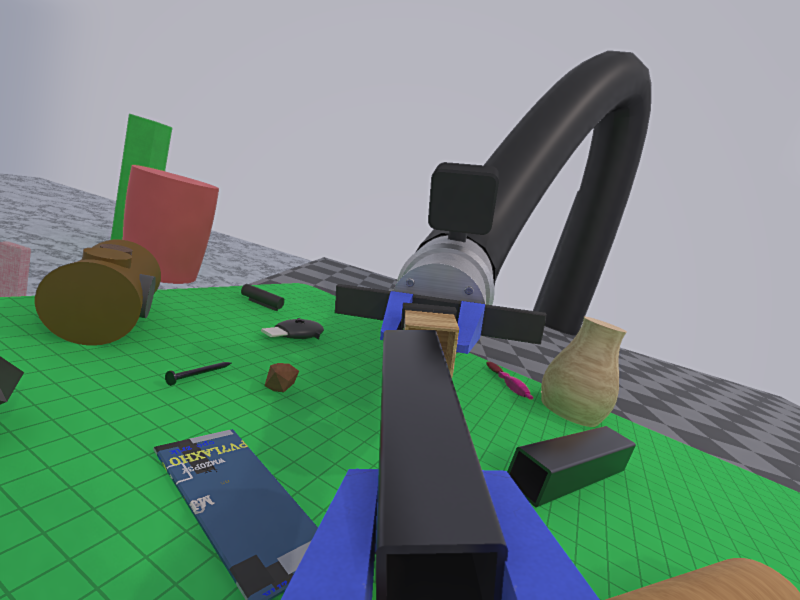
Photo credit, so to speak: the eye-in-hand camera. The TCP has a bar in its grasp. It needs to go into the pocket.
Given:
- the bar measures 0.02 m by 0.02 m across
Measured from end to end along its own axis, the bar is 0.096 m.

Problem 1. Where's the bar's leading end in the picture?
(409, 354)
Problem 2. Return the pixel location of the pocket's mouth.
(429, 351)
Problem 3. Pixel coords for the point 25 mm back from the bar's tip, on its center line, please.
(413, 385)
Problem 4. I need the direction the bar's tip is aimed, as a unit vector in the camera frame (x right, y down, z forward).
[-0.03, -0.26, 0.96]
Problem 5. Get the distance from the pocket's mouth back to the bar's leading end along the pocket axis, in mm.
22.6
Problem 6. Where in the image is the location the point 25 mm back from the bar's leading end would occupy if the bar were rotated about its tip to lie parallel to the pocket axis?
(410, 384)
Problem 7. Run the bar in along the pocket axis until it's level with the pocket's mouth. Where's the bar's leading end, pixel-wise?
(409, 334)
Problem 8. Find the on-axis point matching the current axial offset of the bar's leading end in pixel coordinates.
(432, 374)
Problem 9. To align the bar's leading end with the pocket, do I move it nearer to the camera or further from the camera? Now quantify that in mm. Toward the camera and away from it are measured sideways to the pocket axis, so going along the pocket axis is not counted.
8.8 mm further
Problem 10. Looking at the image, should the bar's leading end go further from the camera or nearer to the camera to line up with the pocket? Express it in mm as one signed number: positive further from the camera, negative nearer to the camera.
8.8
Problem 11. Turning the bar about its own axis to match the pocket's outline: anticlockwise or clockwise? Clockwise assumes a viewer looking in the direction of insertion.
Clockwise
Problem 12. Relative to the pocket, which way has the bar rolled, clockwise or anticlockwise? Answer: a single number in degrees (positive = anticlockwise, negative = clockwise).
5.1
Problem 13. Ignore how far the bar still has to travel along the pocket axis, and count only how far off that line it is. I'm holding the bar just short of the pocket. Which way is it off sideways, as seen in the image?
Left.
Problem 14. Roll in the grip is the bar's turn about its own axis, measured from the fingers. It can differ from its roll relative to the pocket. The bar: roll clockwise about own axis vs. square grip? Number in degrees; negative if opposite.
0.0
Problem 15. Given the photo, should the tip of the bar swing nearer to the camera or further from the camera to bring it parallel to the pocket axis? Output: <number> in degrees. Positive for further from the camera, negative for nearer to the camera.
0.4
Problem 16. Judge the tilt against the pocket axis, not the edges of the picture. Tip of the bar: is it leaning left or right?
Left.
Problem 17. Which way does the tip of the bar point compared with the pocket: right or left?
Left
